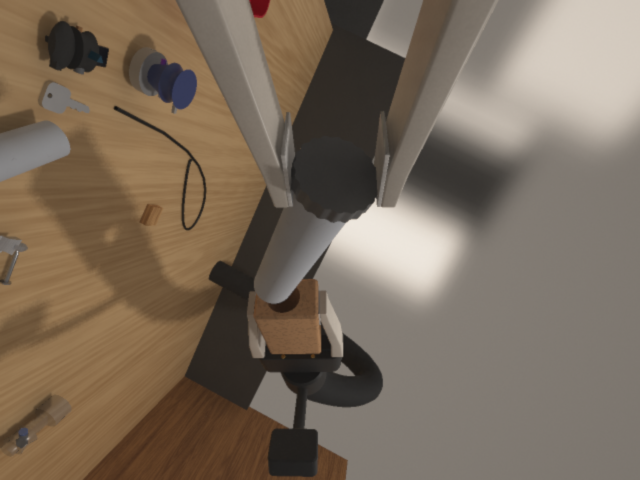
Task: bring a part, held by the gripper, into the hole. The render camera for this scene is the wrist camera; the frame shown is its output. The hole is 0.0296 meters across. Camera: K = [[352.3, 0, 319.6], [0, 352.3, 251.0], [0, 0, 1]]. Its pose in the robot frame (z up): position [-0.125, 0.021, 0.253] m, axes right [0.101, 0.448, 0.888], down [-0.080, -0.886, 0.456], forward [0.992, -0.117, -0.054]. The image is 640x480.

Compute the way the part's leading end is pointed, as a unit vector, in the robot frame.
[0.81, -0.58, -0.13]
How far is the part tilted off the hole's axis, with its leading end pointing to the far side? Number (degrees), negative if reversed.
+15
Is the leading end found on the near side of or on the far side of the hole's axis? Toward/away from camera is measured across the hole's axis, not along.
near side
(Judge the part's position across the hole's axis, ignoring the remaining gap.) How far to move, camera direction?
16 mm away from the camera.
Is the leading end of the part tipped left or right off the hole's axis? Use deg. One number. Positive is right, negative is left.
-15
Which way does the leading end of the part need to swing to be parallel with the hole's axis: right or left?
right
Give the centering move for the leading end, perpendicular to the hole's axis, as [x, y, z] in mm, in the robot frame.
[10.4, 11.5, -7.3]
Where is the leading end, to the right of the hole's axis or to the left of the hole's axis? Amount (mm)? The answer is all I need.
5 mm left
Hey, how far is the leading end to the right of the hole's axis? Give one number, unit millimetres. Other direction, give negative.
-5
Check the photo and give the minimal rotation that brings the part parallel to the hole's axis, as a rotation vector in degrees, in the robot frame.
[-12, -17, 0]
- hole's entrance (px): (283, 297)
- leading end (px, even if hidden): (273, 285)
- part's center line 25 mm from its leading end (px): (279, 273)
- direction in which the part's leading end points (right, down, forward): [-0.29, 0.39, 0.87]
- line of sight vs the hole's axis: 27 deg
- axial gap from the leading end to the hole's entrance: 55 mm
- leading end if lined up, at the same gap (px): (274, 264)
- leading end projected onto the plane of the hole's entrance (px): (282, 315)
